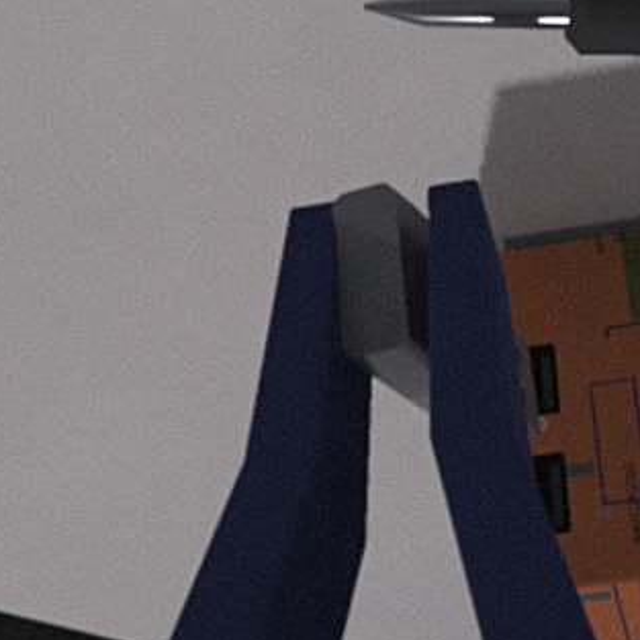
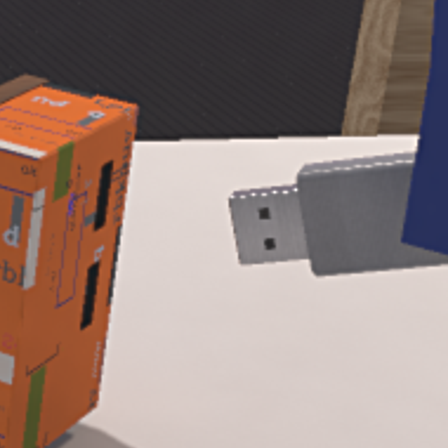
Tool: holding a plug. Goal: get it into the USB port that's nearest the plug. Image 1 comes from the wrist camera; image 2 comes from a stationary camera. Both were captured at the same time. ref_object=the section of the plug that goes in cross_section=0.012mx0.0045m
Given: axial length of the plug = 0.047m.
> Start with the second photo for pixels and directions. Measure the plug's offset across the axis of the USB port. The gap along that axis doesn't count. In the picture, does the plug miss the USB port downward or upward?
It misses upward in the picture.
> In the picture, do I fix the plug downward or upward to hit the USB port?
Fix it downward in the picture.
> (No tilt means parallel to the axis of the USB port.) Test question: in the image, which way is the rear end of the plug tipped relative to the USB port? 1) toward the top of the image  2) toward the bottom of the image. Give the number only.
1
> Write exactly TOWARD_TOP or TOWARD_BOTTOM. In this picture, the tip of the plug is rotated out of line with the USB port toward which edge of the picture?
TOWARD_BOTTOM
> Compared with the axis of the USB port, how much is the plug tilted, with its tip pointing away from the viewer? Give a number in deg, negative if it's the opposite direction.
-3
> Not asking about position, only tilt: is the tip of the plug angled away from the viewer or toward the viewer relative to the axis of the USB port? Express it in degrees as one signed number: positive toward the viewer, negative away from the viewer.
3
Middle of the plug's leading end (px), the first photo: (518, 391)
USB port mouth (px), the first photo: (549, 493)
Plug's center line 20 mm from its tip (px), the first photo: (462, 345)
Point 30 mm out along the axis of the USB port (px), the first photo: (510, 360)
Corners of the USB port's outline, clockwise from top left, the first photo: (528, 455), (564, 450), (572, 532), (534, 537)
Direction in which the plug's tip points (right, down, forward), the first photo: [0.36, 0.48, 0.80]
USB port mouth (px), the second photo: (103, 196)
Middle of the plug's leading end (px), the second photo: (236, 228)
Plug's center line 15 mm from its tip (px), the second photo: (325, 219)
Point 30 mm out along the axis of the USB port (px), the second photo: (264, 241)
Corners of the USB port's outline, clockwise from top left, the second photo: (101, 165), (114, 158), (105, 225), (92, 233)
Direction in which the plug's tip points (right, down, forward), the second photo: [-0.90, 0.11, 0.43]
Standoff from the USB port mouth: 24.8 mm
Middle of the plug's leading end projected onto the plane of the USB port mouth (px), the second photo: (103, 191)
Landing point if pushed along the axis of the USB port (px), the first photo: (550, 498)
